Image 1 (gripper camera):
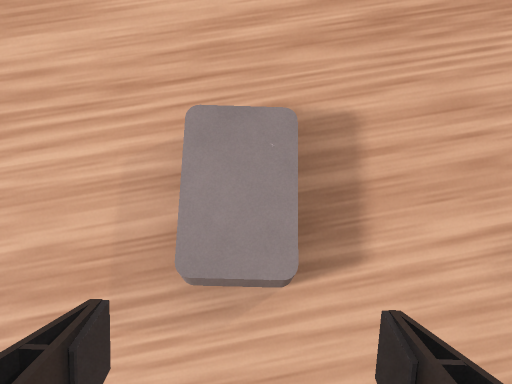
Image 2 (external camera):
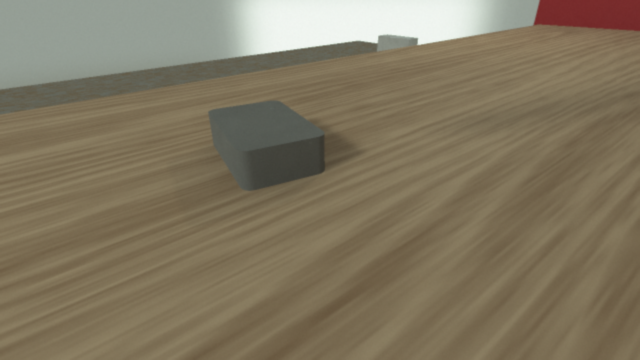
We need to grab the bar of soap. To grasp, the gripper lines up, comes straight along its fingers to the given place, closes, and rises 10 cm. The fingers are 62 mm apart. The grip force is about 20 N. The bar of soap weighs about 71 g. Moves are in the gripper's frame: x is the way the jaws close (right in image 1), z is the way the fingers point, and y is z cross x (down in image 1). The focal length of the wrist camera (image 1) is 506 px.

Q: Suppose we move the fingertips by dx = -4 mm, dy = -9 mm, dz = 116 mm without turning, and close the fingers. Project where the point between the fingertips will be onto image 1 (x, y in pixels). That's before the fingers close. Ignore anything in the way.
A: (242, 195)

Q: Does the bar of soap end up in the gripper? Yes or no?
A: Yes

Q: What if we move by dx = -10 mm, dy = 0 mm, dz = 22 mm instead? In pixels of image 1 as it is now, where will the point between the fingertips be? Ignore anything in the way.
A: (211, 299)

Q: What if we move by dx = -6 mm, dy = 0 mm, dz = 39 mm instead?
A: (228, 275)
